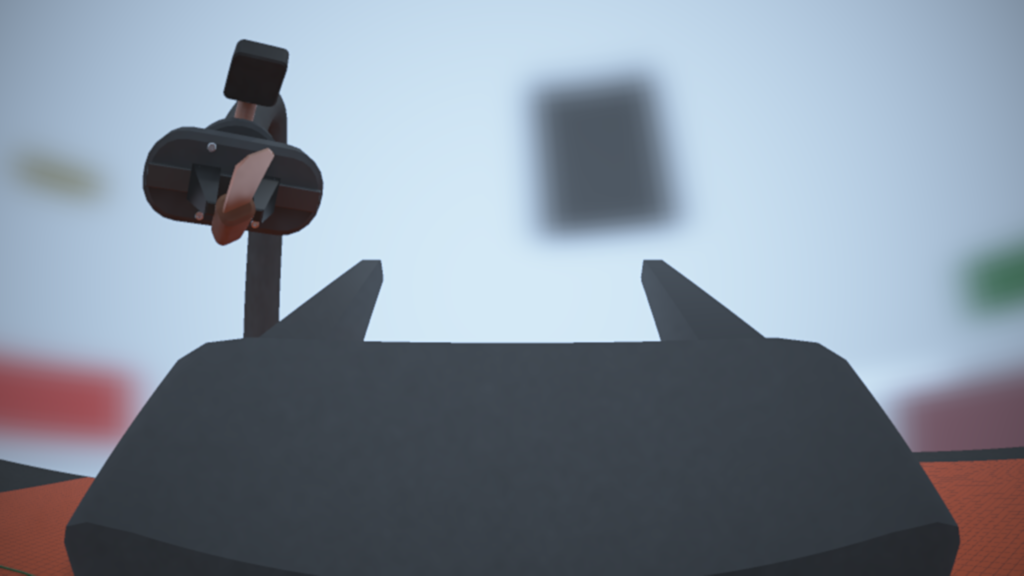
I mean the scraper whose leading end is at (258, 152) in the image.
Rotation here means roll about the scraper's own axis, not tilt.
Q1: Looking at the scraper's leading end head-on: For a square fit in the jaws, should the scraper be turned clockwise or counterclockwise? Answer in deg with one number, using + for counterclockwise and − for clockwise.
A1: -31

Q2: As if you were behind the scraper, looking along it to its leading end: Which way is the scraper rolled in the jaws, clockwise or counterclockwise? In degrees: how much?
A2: 31° clockwise

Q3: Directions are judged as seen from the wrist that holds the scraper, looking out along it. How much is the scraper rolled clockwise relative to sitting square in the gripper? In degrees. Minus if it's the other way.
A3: 31
